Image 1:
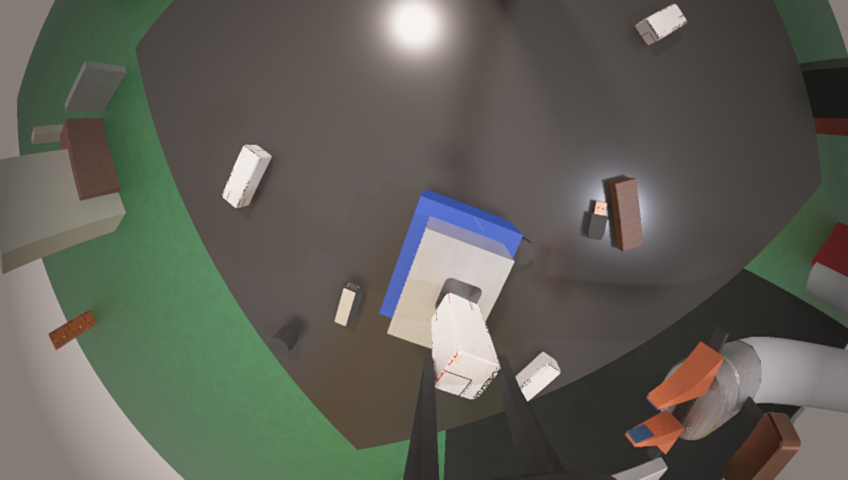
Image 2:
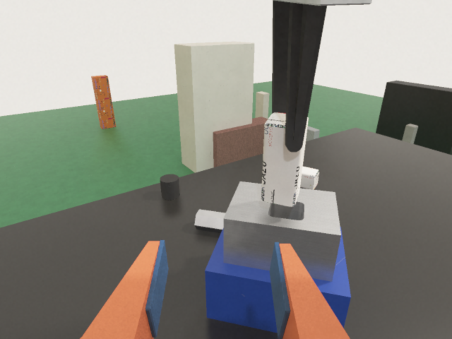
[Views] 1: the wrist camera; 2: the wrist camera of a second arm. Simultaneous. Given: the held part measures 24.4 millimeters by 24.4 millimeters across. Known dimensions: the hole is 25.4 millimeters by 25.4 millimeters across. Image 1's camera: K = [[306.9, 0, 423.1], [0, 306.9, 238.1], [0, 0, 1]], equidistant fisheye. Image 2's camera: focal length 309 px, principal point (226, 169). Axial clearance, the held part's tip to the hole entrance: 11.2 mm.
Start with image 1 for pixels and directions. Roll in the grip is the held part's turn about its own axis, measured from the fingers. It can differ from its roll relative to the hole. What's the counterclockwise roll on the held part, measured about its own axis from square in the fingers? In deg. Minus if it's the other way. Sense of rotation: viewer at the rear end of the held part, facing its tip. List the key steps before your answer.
Across its tip, its midline runs from (439, 307) to (471, 321)
Square in the fingers, that would run from (437, 315) to (474, 314)
So it's rolled about 27° clockwise
Answer: -27
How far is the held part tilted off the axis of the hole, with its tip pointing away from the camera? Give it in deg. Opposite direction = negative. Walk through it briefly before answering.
If it were straight, the held part would be seen about 29° from end-on
It's seen about 31° from end-on
Its rear end leans 31 - 29 = 2° away from the camera, so its tip points towards the camera
Answer: -2
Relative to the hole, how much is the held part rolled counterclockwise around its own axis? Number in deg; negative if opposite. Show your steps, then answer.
Across its tip, its midline runs from (439, 307) to (471, 321)
Matched to the hole, that would run from (438, 309) to (472, 319)
So it's rolled about 7° clockwise
Answer: -7
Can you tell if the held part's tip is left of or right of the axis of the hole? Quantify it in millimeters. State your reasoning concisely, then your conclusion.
Tip at (455, 314), hole at (458, 299)
Gap along the axis ≈ 11.2 mm
Pushed straight in, it lands at (455, 306)
Its miss has a component of 3.0 px left
Scale that way ≈ 1.55 px/mm
Offset = 3.0 / 1.55 = 1.9 mm
Answer: left, 1.9 mm
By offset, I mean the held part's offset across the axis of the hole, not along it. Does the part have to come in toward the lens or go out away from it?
in
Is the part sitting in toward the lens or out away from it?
out
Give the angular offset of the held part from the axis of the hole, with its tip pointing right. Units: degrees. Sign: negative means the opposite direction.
-4
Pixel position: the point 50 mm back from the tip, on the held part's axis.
(465, 366)
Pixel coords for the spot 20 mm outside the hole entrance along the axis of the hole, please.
(458, 314)
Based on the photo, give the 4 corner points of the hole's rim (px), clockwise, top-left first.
(447, 275), (484, 289), (468, 321), (432, 309)
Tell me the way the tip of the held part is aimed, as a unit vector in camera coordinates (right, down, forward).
[0.00, -0.28, 0.96]
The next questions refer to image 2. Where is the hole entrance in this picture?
(286, 209)
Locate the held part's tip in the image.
(280, 195)
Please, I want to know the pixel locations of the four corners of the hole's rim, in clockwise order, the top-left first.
(271, 198), (304, 202), (303, 221), (267, 216)
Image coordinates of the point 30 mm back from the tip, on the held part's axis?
(283, 159)
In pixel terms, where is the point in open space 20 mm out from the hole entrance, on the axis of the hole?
(289, 185)
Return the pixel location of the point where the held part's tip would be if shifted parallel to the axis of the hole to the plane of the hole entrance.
(279, 208)
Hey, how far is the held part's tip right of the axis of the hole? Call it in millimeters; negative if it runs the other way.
-5.3
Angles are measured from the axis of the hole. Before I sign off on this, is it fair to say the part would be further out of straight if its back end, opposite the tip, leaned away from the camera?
No
